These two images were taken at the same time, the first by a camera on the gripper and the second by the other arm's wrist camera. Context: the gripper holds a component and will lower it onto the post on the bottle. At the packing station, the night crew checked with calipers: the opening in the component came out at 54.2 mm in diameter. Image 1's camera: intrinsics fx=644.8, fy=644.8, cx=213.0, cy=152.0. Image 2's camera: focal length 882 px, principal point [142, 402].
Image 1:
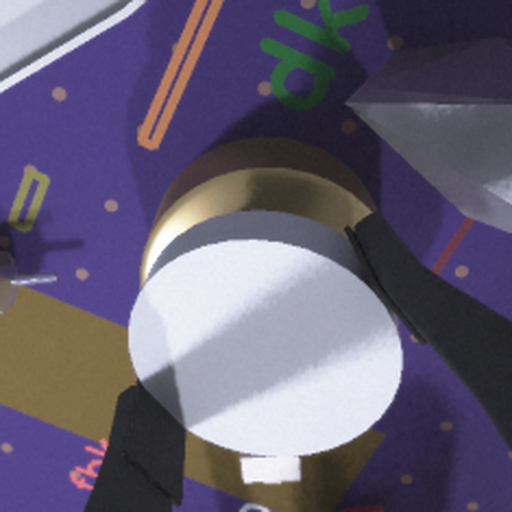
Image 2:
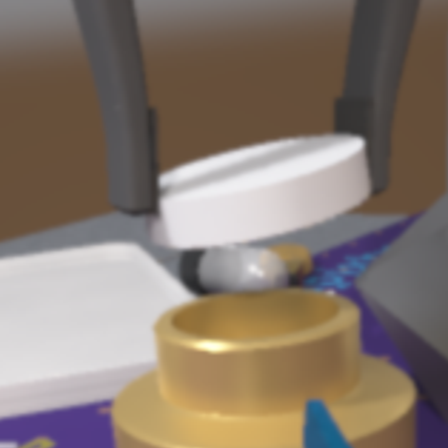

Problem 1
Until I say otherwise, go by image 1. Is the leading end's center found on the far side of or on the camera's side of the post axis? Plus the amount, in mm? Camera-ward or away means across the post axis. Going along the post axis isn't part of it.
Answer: 18 mm to the camera's side
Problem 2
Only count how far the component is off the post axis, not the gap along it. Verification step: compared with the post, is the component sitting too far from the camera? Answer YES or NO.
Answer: NO
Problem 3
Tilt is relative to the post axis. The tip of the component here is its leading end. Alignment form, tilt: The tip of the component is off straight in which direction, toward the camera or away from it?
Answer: The tip is off straight by 4° toward the camera.
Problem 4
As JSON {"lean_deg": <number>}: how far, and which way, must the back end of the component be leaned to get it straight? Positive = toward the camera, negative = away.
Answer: {"lean_deg": 4}
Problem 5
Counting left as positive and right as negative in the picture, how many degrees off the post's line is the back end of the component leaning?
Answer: 6°
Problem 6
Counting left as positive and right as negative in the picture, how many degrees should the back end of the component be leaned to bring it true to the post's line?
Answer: -6°
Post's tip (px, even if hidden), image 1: [269, 329]
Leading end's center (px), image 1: [265, 320]
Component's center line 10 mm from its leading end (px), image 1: [261, 350]
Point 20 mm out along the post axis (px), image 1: [270, 378]
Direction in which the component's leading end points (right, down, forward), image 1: [0.17, -0.41, 0.90]
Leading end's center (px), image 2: [257, 212]
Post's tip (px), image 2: [254, 313]
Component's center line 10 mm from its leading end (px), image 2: [249, 174]
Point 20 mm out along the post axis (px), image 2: [249, 235]
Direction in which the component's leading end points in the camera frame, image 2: [0.24, 0.89, 0.39]
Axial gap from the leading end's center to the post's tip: 23 mm
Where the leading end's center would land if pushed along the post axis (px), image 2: [262, 294]
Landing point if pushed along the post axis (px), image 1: [264, 271]
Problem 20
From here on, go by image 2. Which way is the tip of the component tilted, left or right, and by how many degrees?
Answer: Right, 7 degrees
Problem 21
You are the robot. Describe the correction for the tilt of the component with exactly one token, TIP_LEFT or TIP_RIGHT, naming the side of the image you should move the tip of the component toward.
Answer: TIP_LEFT
